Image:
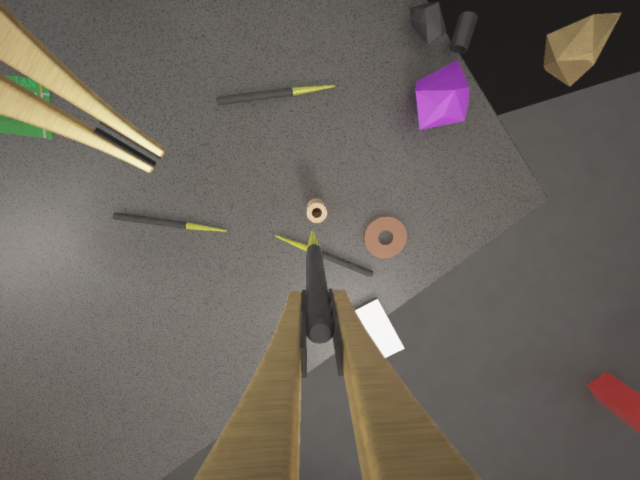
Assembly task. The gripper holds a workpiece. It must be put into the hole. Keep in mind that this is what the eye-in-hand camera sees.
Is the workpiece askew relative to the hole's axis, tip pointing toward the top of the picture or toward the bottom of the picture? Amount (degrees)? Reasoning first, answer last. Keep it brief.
Tip at [312, 231]
50 mm back along its center line: [314, 255]
If it were straight, that would be at [312, 251]
The difference has a component of 4.4 px toward the bottom of the picture
At about 2.01 px/mm, that's 4.4 / 2.01 = 2.2 mm
Its back end leans asin(2.2 / 50) = 3° that way, so its tip points toward the top of the picture
Final answer: Up, 3°
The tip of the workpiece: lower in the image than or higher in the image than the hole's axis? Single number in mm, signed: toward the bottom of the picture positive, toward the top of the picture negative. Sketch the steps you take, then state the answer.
Tip at [312, 231], hole at [316, 212]
Gap along the axis ≈ 85.5 mm
Pushed straight in, it lands at [311, 214]
Its miss has a component of 1.3 px toward the bottom of the picture
Scale that way ≈ 1.08 px/mm
Offset = 1.3 / 1.08 = 1.2 mm
Final answer: +1.2
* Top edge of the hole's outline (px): [316, 207]
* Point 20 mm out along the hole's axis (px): [317, 215]
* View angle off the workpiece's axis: 13°
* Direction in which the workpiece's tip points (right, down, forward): [-0.04, -0.26, 0.97]
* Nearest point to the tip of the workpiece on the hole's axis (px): [319, 229]
